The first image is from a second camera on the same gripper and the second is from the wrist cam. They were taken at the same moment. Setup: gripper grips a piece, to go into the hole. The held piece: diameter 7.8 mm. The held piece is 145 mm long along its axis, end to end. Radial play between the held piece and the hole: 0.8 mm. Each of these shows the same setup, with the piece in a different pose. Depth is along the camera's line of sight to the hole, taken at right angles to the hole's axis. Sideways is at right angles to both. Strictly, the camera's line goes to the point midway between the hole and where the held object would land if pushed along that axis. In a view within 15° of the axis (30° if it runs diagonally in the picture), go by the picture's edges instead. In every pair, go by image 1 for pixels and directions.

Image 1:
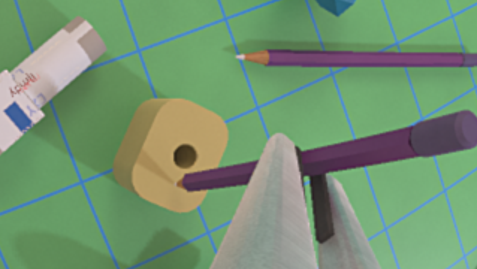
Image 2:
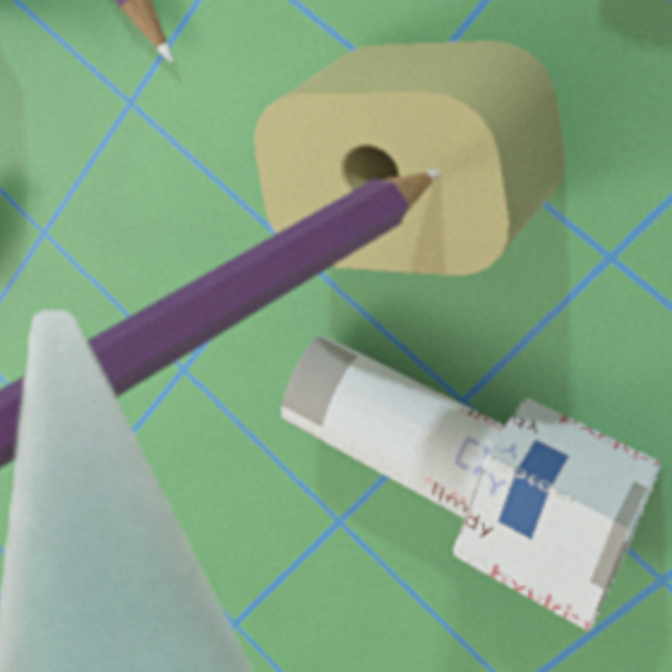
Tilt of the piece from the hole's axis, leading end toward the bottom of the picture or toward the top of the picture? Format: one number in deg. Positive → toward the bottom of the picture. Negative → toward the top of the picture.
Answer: 11.2
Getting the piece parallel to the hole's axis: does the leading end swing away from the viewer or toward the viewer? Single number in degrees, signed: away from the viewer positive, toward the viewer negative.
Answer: 1.3
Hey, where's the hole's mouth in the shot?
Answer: [185, 156]
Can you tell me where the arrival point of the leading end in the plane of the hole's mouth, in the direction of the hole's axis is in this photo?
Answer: [175, 184]

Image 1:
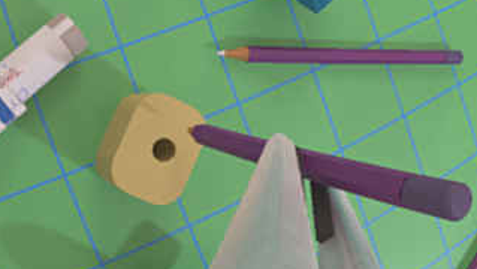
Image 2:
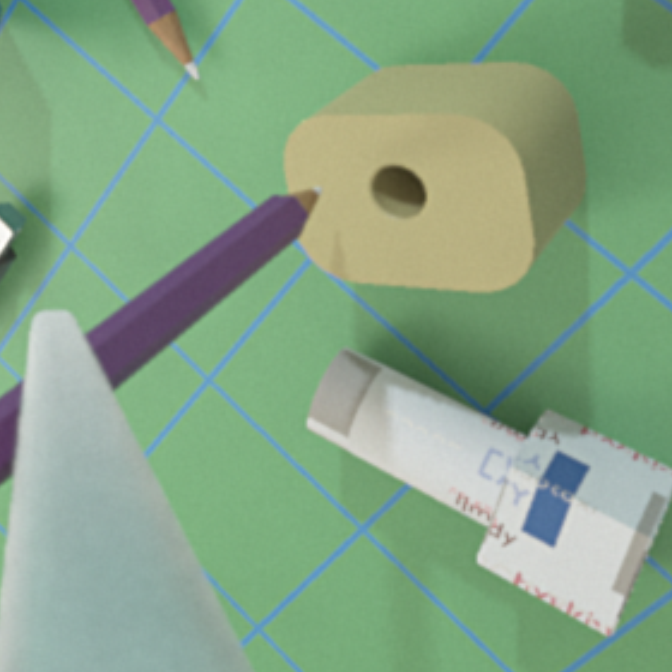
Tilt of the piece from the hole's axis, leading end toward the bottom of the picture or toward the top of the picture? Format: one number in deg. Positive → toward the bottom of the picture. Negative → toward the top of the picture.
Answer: -3.4
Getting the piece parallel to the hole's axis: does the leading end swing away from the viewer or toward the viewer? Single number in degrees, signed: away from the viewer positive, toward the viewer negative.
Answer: 2.0
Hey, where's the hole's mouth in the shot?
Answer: [164, 150]
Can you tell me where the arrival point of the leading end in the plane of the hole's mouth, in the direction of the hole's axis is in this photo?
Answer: [180, 128]

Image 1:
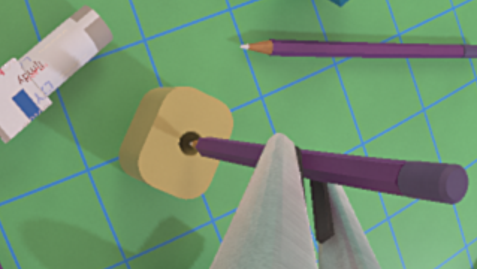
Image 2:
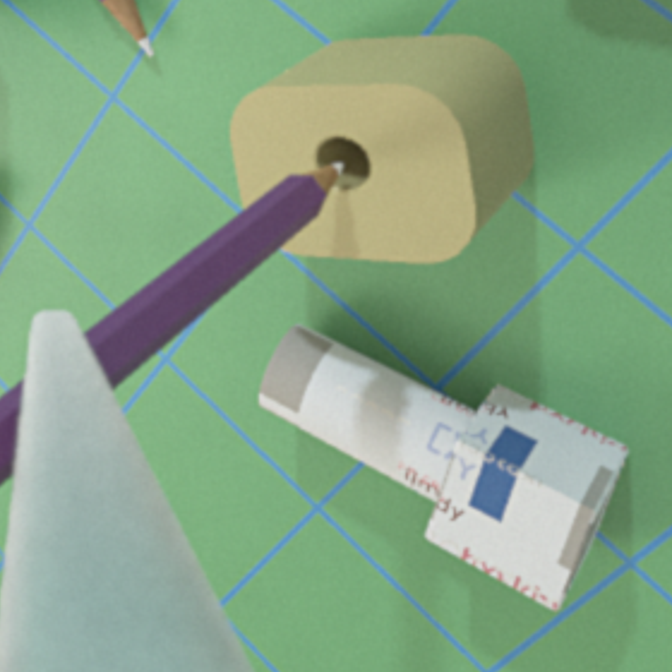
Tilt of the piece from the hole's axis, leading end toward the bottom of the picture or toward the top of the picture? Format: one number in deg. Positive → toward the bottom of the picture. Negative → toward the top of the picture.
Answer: 0.0
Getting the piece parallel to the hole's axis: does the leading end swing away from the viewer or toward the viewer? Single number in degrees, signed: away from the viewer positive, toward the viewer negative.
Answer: 0.0
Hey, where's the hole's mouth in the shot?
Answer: [190, 143]
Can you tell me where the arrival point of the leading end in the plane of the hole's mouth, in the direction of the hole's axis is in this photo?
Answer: [190, 143]

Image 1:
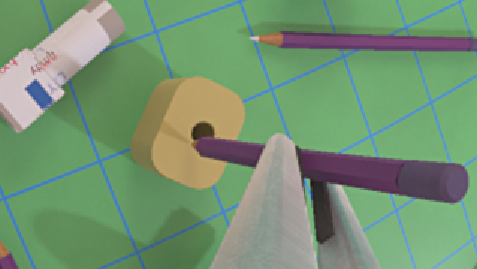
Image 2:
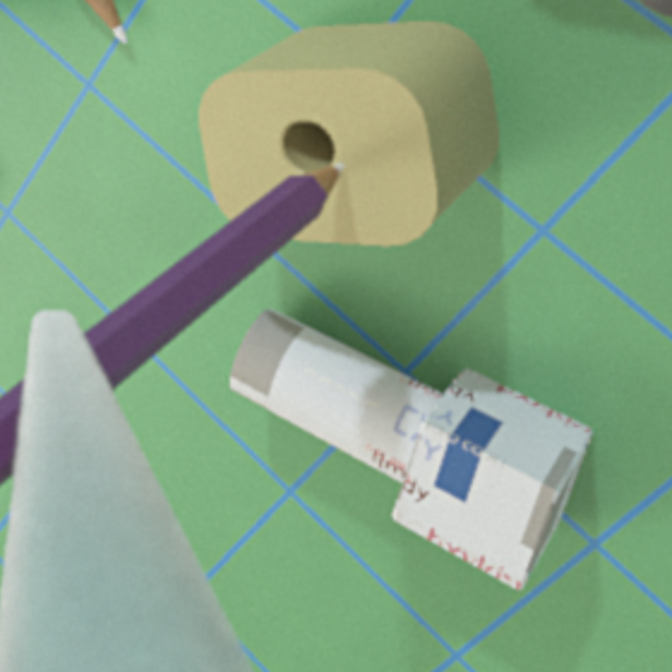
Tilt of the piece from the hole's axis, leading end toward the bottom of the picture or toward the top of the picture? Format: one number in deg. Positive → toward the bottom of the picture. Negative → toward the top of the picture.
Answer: 0.0
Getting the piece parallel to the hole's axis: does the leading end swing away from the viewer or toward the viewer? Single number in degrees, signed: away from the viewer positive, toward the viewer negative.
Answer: 0.0
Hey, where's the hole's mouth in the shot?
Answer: [203, 133]
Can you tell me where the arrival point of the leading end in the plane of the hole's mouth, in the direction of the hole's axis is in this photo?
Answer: [191, 144]

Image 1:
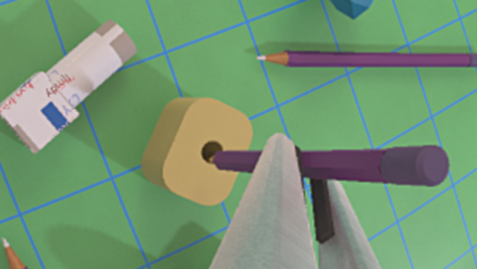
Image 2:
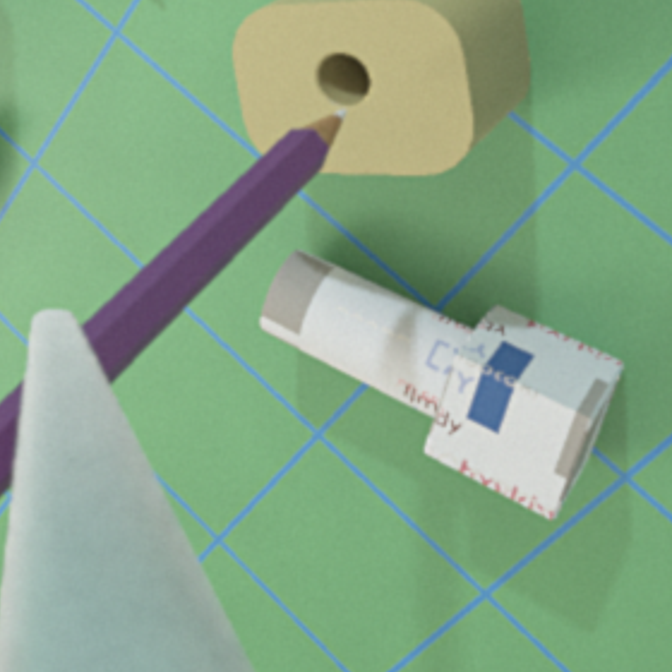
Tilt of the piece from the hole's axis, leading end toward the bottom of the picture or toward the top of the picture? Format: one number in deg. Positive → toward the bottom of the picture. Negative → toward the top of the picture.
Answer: 2.8
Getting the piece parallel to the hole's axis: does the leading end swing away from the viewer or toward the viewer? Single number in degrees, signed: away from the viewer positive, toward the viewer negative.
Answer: -5.8
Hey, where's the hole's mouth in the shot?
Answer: [212, 152]
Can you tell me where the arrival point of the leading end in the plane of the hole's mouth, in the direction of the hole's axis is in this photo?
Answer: [202, 157]
